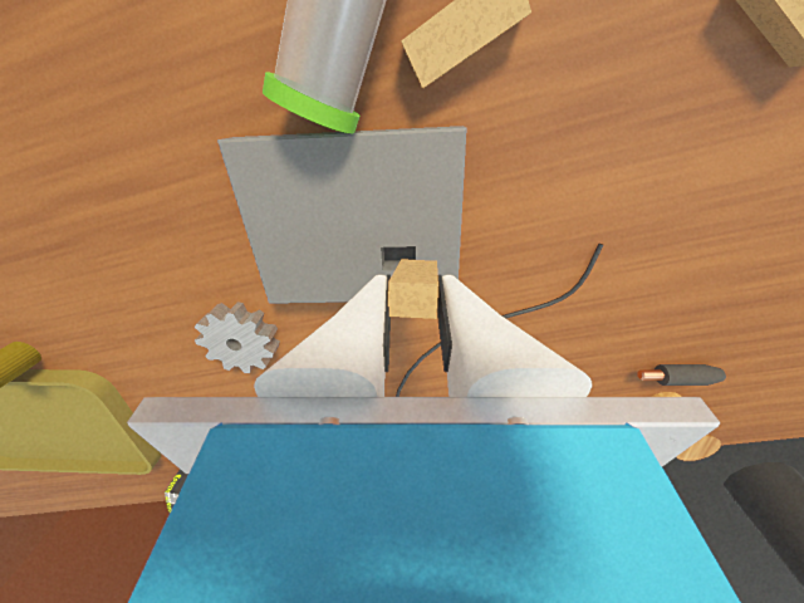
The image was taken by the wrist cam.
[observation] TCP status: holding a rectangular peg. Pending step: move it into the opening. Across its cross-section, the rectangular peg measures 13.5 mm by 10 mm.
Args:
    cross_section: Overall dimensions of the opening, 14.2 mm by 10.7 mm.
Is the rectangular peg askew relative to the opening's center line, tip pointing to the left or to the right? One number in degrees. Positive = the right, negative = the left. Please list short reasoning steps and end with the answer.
Tip at (418, 273)
30 mm back along its center line: (413, 295)
If it were straight, that would be at (419, 317)
The difference has a component of 6.8 px to the left
At about 3.36 px/mm, that's 6.8 / 3.36 = 2.0 mm
Its back end leans asin(2.0 / 30) = 4° that way, so its tip points to the right
=> 4
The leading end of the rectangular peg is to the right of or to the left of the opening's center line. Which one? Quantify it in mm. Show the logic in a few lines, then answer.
Tip at (418, 273), opening at (398, 258)
Gap along the axis ≈ 11.2 mm
Pushed straight in, it lands at (418, 260)
Its miss has a component of 19.8 px to the right
Scale that way ≈ 2.42 px/mm
Offset = 19.8 / 2.42 = 8.2 mm
=> 8.2 mm right
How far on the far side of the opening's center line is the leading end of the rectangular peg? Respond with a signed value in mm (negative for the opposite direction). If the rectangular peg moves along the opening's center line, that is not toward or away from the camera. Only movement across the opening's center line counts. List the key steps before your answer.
Tip at (418, 273), opening at (398, 258)
Gap along the axis ≈ 11.2 mm
Pushed straight in, it lands at (418, 260)
Its miss has a component of 0.8 px further from the camera
Scale that way ≈ 2.22 px/mm
Offset = 0.8 / 2.22 = 0.4 mm
=> 0.4
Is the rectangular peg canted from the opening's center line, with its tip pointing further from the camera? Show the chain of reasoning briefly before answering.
If it were straight, the rectangular peg would be seen about 27° from end-on
It's seen about 13° from end-on
Its back end leans 27 - 13 = 14° nearer to the camera, so its tip points further from the camera
=> yes
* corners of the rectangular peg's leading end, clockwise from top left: (401, 259), (437, 260), (435, 286), (400, 284)
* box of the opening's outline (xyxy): [380, 246, 416, 270]
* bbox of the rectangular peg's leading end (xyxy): [400, 259, 437, 286]
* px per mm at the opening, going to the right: 2.4
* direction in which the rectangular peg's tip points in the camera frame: [0.10, -0.30, 0.95]
